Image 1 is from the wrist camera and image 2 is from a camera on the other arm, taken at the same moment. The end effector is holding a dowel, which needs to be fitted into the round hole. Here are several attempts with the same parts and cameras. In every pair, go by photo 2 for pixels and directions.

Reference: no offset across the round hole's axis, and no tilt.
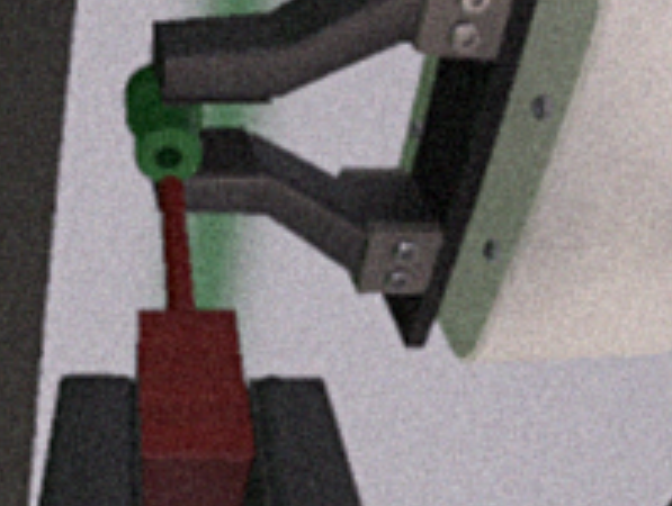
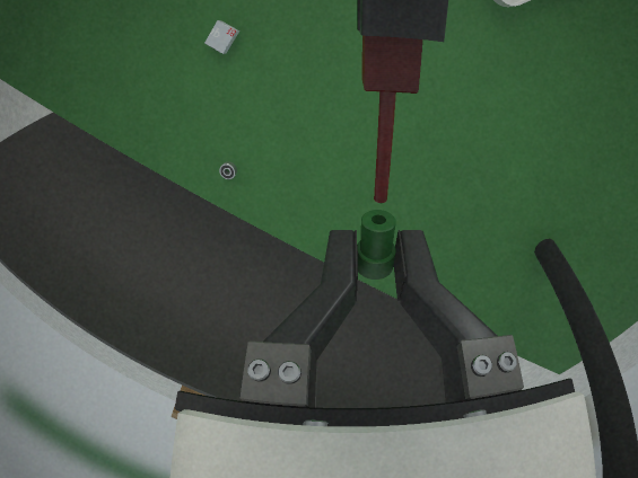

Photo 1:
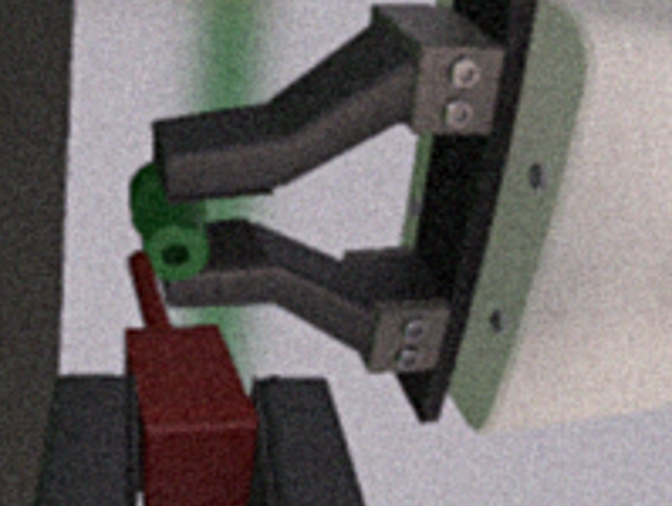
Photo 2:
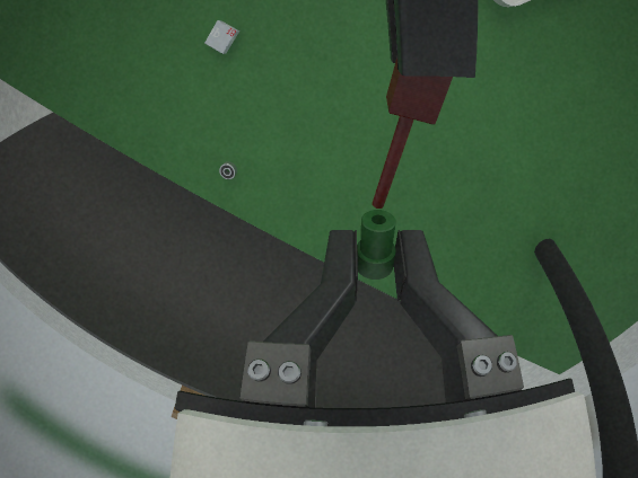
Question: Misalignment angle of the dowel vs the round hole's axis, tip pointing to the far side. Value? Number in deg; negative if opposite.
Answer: 3
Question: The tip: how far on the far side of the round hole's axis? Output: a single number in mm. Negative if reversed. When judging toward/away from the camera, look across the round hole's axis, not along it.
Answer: 7
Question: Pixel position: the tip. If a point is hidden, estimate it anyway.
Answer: [377, 205]

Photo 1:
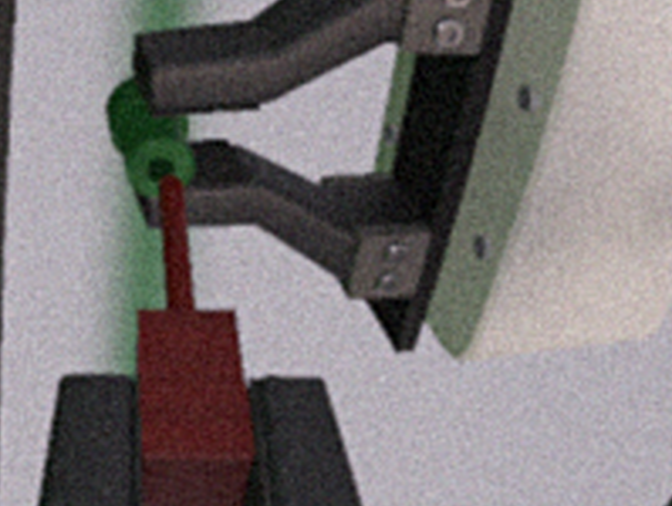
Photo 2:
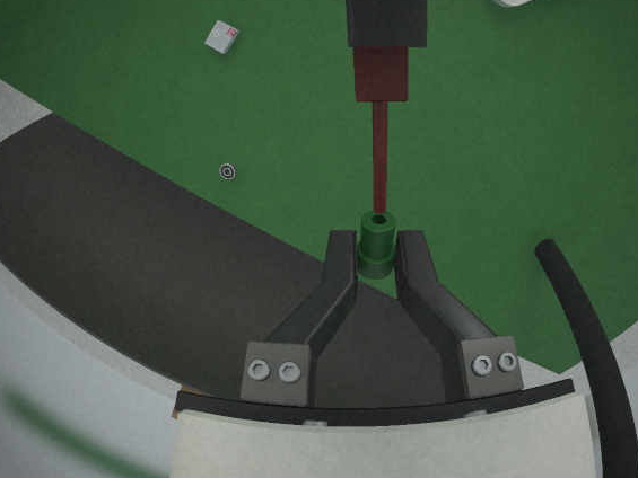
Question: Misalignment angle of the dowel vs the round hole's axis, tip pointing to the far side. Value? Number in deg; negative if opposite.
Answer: -5
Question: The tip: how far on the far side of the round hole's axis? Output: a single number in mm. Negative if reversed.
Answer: -1
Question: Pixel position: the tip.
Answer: [379, 210]

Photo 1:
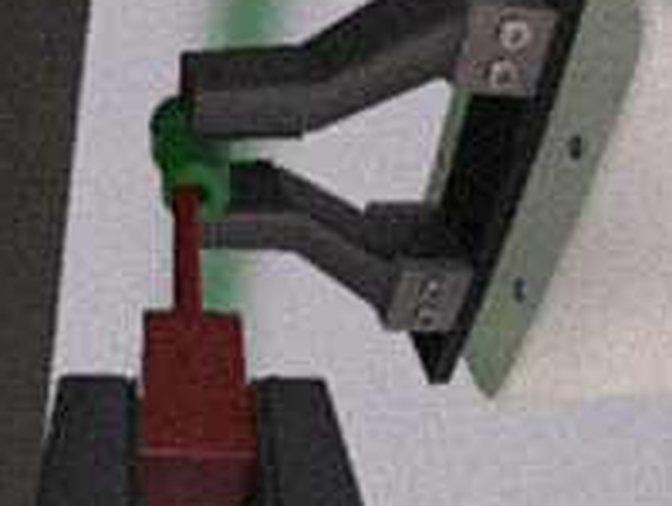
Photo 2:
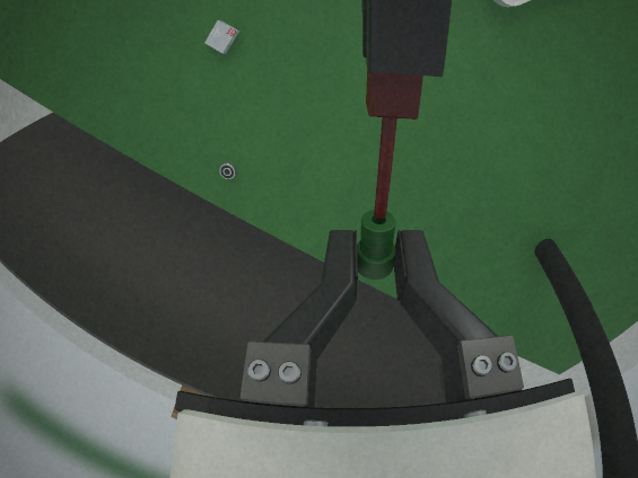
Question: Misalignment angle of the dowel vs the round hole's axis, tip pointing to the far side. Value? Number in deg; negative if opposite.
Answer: -2
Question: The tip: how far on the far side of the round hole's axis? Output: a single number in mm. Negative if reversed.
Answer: 2
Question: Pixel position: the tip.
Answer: [380, 215]

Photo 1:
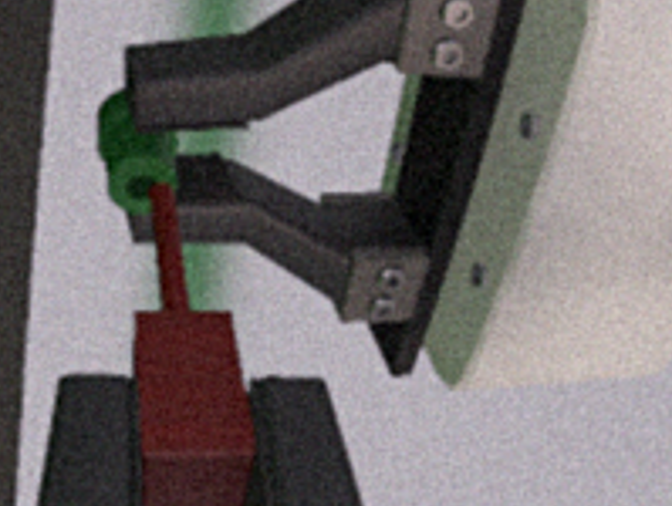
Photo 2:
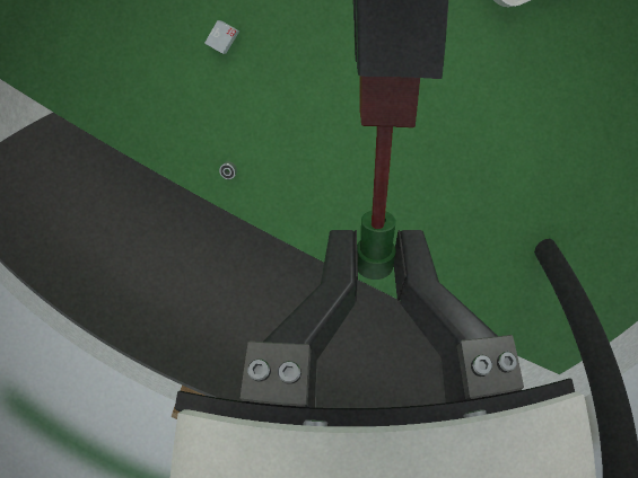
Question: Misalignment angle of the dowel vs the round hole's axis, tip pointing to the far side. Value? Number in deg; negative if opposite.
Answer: 0
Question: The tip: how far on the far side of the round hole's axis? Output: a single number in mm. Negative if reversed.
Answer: -3
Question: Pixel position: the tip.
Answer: [377, 225]
